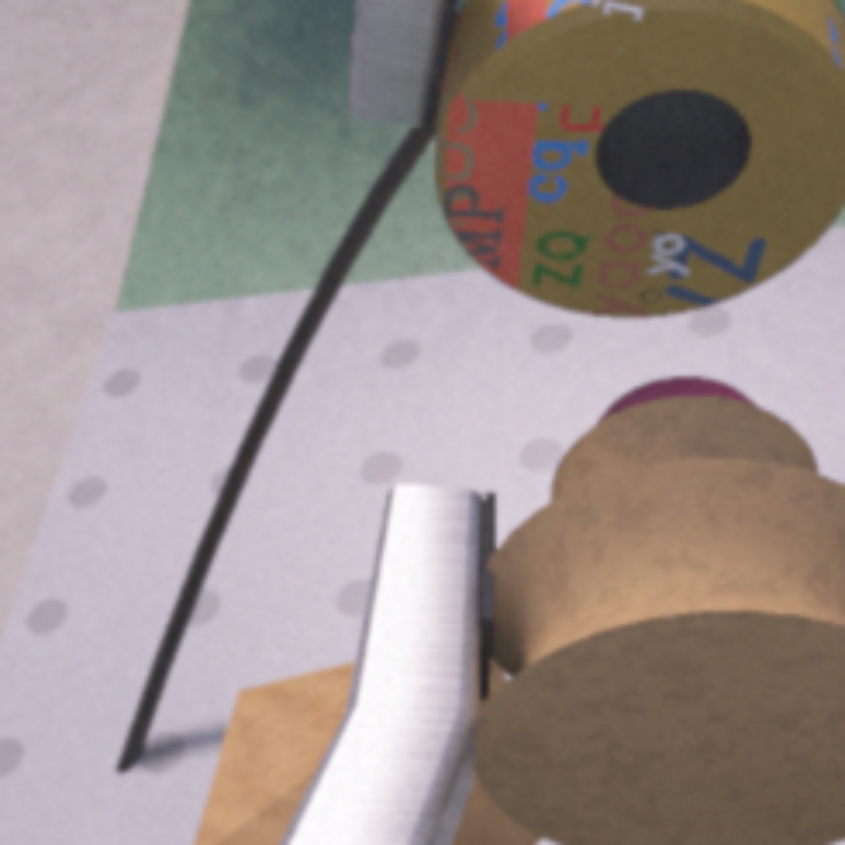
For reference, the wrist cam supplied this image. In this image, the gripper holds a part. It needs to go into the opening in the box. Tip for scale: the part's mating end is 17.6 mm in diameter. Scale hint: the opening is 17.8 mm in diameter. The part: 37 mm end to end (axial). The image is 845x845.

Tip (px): (678, 438)
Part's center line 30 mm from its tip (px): (700, 685)
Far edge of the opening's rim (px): (676, 209)
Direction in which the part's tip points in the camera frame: [0.04, -0.79, 0.61]
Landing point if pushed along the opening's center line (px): (659, 139)
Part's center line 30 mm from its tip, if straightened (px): (694, 709)
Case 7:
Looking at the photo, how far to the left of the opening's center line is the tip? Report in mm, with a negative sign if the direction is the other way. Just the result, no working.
1
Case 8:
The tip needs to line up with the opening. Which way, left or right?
Right
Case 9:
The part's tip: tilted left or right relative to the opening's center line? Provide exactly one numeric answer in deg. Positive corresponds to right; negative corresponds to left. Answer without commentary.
-1
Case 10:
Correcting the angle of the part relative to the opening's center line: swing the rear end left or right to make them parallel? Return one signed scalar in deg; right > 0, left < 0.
-1
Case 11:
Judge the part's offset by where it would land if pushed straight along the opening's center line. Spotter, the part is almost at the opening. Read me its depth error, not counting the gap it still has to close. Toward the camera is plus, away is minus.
+2 mm
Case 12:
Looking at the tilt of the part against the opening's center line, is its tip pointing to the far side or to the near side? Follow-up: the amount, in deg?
Far side, 8°
